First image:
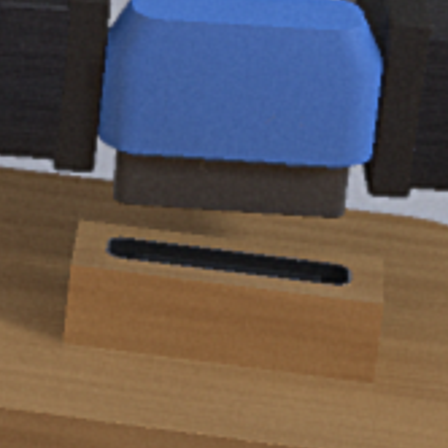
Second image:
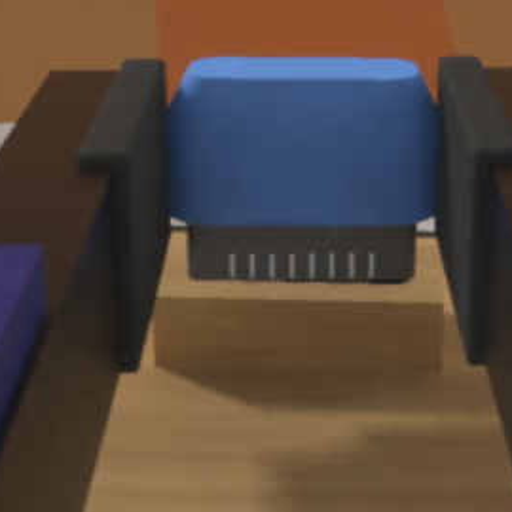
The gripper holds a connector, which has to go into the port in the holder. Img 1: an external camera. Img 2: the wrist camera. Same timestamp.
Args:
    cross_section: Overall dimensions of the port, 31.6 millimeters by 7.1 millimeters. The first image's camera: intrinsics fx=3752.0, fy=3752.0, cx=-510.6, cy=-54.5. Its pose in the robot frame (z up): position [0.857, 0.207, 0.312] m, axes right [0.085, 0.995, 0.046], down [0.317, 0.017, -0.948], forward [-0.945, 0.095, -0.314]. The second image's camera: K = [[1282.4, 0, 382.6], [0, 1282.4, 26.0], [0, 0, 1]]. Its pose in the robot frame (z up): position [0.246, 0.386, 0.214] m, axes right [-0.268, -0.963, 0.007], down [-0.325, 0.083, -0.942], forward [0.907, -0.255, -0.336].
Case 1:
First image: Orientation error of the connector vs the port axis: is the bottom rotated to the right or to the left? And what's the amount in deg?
right, 0.8 degrees
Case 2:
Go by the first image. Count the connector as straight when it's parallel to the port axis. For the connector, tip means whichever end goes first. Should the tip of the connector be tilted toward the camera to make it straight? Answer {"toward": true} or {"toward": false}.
{"toward": true}
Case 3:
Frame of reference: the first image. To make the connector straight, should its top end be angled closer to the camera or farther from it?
It should be angled farther from the camera.
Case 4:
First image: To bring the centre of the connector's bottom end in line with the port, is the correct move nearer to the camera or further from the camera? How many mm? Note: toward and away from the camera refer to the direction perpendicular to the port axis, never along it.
nearer, 9 mm
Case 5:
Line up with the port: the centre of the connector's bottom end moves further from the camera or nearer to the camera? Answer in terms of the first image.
nearer
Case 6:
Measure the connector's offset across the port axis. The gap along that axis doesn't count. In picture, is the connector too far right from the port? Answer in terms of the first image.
No
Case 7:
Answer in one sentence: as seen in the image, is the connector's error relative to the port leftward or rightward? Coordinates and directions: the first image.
Its error is leftward.
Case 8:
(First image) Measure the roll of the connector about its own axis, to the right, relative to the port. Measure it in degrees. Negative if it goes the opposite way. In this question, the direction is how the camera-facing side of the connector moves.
5.2
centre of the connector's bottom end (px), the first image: (227, 201)
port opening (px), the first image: (228, 261)
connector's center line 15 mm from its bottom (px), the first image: (237, 102)
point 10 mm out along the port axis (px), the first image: (236, 191)
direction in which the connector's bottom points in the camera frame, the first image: [-0.01, 0.91, 0.41]
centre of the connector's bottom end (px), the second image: (302, 271)
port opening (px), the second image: (301, 269)
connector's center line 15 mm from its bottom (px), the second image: (303, 167)
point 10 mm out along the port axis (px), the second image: (300, 207)
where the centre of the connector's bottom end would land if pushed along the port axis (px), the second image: (302, 303)
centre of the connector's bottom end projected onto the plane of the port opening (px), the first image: (223, 235)
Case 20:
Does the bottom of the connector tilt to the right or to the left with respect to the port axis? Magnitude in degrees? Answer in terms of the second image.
left, 1.4 degrees
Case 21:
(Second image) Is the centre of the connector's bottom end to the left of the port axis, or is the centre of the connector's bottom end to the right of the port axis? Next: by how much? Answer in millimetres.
0 mm
